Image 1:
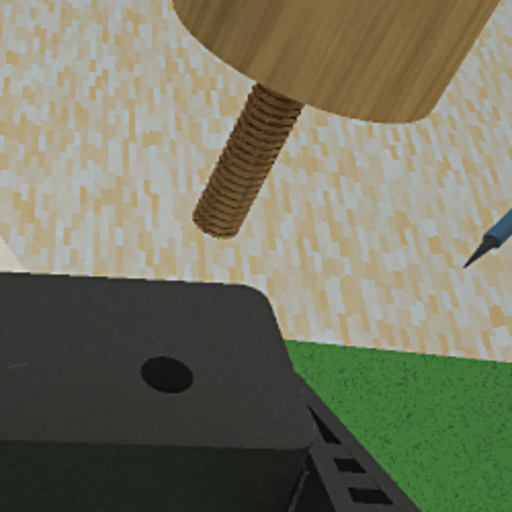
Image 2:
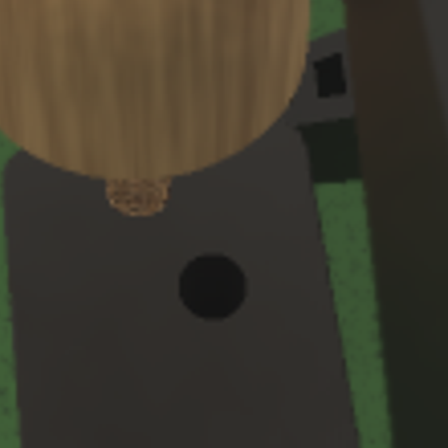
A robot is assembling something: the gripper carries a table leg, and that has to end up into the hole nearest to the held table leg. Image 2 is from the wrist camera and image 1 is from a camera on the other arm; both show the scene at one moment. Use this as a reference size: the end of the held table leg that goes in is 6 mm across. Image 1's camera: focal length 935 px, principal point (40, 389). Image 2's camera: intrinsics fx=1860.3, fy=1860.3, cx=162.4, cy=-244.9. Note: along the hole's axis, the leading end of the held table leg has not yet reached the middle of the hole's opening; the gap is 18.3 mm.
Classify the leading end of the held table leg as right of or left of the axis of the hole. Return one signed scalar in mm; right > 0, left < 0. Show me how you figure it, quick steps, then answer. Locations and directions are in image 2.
Tip at (138, 189), hole at (212, 286)
Gap along the axis ≈ 18.3 mm
Pushed straight in, it lands at (141, 265)
Its miss has a component of 70.8 px left
Scale that way ≈ 10.11 px/mm
Offset = 70.8 / 10.11 = 7.0 mm
=> -7.0

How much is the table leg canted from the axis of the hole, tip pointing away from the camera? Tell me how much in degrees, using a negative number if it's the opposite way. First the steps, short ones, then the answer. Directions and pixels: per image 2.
Tip at (138, 189)
20 mm back along its center line: (135, 54)
If it were straight, that would be at (134, 90)
The difference has a component of 37.6 px away from the camera
At about 10.82 px/mm, that's 37.6 / 10.82 = 3.5 mm
Its back end leans asin(3.5 / 20) = 10° that way, so its tip points towards the camera
=> -10

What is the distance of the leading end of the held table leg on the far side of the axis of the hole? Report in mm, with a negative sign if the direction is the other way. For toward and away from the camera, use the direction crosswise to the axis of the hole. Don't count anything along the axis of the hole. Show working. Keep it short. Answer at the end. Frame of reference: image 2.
Image 2: tip at (138, 189), hole at (212, 286)
Image 1: tip at (214, 224), hole at (167, 374)
Let g be the gap along the axis, d the offset away from image 2's camera, and s the offset to the right in image 2
s ≈ -7.0 mm
In image 2 it looks 8.2 mm out along the axis: 0.36 g + 0.93 d + 0.05 s = 8.2
In image 1 it looks 18.5 mm out along the axis: 0.75 g + 0.14 d - 0.65 s = 18.5
Solving: g = 18.2 mm, d = 2.1 mm
=> 2.1
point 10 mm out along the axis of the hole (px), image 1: (183, 313)
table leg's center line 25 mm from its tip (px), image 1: (314, 24)
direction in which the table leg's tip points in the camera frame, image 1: [-0.28, 0.68, 0.68]
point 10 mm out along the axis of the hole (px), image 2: (214, 247)
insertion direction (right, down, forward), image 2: [0.01, 0.60, 0.80]
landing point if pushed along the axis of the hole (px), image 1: (181, 340)
